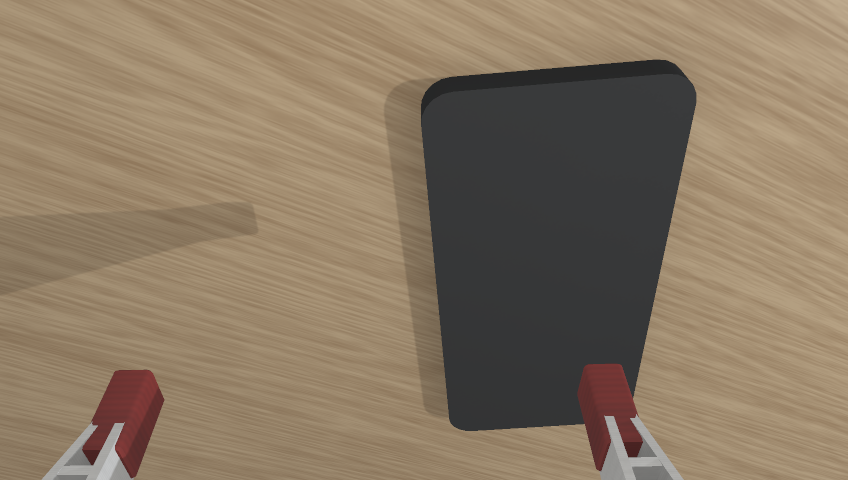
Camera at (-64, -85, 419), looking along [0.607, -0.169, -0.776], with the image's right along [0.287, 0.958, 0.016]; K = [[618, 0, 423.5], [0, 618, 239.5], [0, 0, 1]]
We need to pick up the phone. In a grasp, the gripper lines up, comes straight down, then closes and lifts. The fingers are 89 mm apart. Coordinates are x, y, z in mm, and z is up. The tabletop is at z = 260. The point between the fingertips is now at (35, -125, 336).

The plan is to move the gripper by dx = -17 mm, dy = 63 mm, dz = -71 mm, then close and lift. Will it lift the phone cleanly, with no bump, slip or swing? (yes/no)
no

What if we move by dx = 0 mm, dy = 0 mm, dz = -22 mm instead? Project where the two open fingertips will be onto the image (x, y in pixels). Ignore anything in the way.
(188, 310) and (560, 305)

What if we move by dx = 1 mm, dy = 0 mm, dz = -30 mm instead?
(198, 291) and (553, 287)

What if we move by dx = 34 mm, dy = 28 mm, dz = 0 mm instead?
(343, 448) and (717, 442)

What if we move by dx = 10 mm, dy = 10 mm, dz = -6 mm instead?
(232, 381) and (623, 376)

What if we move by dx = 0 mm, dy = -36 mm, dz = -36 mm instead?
(82, 301) and (417, 297)

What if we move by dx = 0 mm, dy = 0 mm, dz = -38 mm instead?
(205, 266) and (549, 262)

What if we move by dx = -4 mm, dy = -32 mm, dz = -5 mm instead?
(29, 384) and (430, 379)
